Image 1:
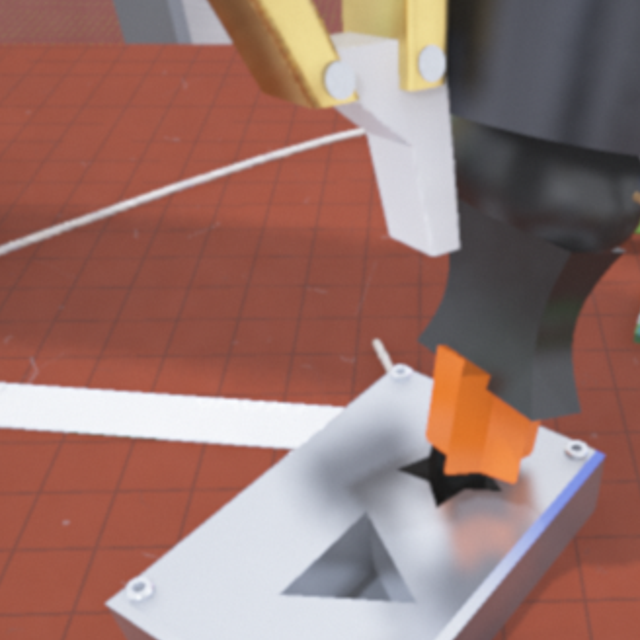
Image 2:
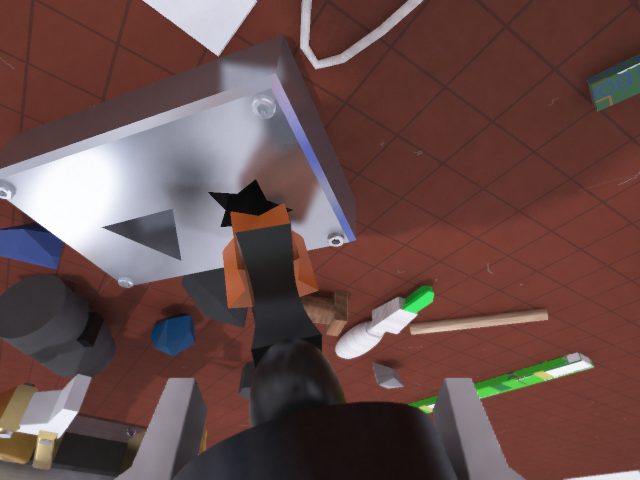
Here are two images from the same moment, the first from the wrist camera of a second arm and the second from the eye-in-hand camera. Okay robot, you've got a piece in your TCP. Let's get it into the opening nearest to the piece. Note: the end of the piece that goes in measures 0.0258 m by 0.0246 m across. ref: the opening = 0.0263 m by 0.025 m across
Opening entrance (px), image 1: (454, 468)
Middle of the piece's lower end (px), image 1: (479, 456)
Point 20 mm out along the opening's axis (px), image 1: (453, 401)
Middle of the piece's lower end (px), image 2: (261, 232)
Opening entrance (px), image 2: (249, 210)
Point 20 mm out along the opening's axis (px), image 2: (239, 262)
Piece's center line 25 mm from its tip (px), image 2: (274, 295)
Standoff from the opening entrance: 5 mm
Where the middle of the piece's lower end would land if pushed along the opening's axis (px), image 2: (263, 220)
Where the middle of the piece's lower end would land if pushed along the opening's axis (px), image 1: (478, 472)
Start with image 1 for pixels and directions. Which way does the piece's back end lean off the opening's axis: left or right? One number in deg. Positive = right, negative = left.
9.0
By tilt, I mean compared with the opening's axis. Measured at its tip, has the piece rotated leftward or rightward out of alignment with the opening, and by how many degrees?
Leftward, 9.0°
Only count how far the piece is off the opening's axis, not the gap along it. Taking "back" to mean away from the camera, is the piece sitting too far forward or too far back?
too far forward
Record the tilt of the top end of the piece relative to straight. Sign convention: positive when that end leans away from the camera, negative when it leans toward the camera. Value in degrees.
14.2°
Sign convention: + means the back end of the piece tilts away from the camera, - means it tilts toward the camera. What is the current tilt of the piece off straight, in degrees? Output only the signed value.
+14.2
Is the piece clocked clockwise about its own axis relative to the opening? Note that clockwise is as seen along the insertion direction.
Yes
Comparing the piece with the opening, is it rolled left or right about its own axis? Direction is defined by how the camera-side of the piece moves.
Left
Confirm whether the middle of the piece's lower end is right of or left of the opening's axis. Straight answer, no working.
Right
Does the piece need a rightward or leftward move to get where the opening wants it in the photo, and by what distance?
Leftward, 6 mm
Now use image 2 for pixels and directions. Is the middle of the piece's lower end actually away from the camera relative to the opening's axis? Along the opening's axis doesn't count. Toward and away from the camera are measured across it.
Yes
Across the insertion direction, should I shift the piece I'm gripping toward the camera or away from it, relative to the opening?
I should shift it toward the camera.
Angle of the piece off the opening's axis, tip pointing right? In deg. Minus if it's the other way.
-13.6
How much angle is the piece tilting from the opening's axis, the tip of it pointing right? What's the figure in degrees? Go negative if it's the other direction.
-13.6
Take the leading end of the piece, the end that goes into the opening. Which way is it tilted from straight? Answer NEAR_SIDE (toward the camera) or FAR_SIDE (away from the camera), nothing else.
FAR_SIDE
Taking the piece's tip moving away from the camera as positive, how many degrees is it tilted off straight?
9.8°
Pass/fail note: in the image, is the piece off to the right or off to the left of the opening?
Off to the right
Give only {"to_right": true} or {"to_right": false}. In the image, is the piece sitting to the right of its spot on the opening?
{"to_right": true}
